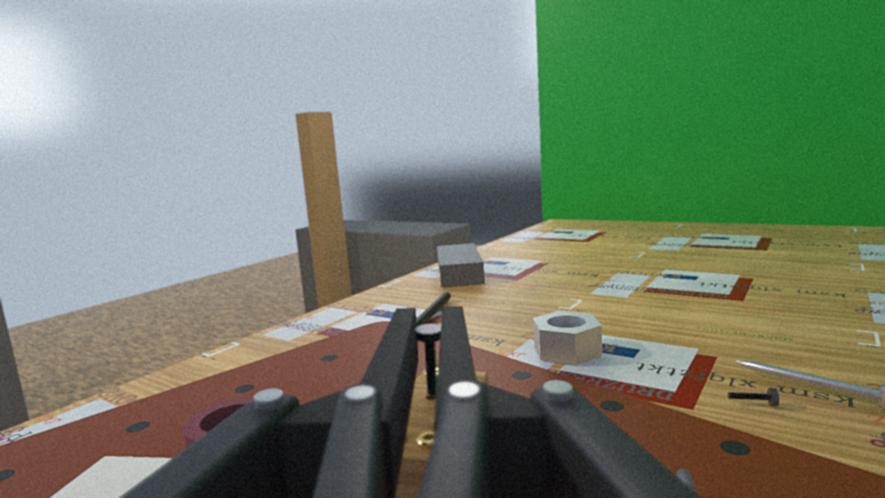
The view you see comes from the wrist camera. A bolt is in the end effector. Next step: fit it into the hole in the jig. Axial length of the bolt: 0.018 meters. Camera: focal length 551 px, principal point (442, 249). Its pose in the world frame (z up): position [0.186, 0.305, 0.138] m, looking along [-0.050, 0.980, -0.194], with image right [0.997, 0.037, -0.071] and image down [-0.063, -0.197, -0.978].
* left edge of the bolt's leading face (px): (426, 394)
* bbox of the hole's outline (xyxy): [426, 394, 438, 399]
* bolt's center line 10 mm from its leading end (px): (430, 357)
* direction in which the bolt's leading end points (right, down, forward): [0.04, 0.98, 0.20]
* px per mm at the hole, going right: 3.9
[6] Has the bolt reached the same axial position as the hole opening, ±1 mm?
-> yes
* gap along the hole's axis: 0 mm
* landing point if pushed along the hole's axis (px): (432, 394)
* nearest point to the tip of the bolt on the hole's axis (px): (432, 396)
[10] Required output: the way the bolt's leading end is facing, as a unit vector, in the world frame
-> [-0.03, 0.00, -1.00]
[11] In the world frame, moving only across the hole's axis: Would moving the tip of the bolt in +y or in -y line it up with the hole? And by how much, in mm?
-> 1 mm -y
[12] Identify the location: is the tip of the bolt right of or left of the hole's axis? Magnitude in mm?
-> 0 mm
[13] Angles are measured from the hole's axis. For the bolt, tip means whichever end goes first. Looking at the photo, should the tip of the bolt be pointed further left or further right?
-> It should be pointed further right.
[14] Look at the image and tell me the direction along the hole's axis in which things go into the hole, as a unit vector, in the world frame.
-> [0.00, 0.00, -1.00]
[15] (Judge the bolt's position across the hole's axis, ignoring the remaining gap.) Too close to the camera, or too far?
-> Too far.
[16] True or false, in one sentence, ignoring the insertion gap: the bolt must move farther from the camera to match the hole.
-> False, it must not move farther from the camera.
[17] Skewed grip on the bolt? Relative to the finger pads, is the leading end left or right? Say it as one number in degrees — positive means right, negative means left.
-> 0
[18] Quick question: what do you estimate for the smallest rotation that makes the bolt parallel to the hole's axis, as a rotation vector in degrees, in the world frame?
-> [0, -2, 0]
